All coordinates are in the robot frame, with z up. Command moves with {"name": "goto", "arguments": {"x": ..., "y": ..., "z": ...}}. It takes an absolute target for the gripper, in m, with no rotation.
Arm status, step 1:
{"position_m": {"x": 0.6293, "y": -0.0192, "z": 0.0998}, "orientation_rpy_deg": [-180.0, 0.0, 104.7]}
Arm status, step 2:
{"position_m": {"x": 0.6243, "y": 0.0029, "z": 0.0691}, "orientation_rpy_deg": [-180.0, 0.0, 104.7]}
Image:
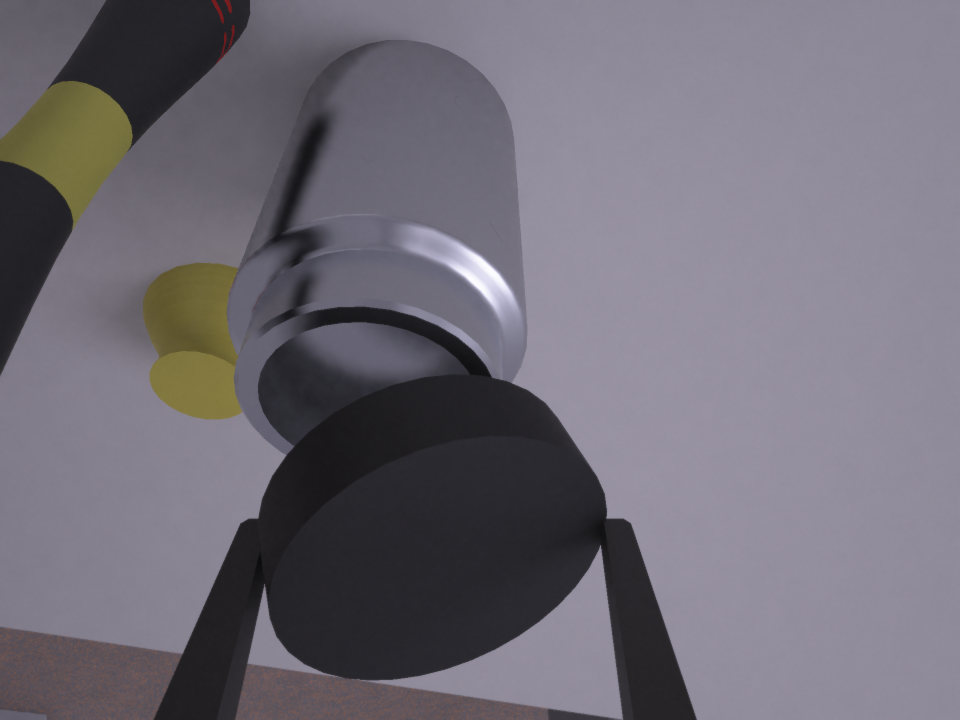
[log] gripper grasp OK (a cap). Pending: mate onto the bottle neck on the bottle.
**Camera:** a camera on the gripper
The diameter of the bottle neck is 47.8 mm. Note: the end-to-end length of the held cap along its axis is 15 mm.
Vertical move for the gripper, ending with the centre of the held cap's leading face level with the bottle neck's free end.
{"name": "goto", "arguments": {"x": 0.6243, "y": 0.0029, "z": 0.0523}}
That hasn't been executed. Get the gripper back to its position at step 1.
{"name": "goto", "arguments": {"x": 0.6293, "y": -0.0192, "z": 0.0998}}
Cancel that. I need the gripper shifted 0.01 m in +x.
{"name": "goto", "arguments": {"x": 0.6343, "y": 0.0029, "z": 0.0691}}
